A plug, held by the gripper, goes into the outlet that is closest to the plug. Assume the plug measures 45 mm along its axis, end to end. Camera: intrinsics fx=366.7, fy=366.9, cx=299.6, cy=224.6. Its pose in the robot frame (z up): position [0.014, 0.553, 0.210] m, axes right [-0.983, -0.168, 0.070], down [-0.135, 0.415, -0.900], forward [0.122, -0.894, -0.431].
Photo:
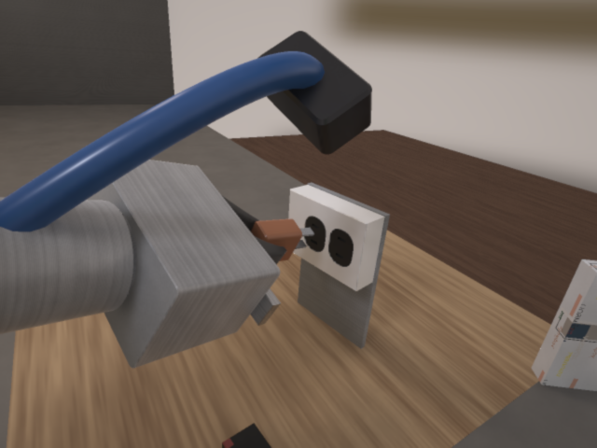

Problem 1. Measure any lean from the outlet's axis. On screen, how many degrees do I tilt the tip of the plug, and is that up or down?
11°, up
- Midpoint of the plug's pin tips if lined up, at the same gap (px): (305, 237)
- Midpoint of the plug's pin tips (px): (308, 237)
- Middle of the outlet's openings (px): (314, 234)
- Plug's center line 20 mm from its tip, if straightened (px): (287, 245)
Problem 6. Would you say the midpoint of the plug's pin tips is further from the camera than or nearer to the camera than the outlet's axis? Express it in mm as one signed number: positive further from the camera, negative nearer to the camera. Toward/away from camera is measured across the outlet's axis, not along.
-3.3
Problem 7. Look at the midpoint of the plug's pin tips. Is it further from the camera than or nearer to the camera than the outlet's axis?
Nearer
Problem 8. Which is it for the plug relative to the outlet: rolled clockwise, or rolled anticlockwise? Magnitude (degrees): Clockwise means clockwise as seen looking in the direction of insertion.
23° clockwise
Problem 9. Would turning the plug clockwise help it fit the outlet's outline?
No.
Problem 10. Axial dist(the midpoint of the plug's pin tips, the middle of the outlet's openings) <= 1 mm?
No
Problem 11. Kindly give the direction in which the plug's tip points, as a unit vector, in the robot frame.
[-0.68, -0.72, -0.15]
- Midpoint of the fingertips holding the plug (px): (272, 240)
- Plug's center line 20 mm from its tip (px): (285, 240)
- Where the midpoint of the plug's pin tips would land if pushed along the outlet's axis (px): (317, 234)
